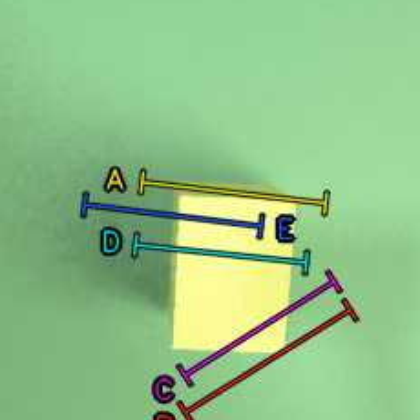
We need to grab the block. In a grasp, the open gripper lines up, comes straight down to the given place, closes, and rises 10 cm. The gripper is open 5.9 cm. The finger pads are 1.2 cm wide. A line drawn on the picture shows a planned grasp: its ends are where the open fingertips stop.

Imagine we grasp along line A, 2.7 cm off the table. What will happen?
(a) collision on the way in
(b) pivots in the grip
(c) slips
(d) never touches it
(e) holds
e
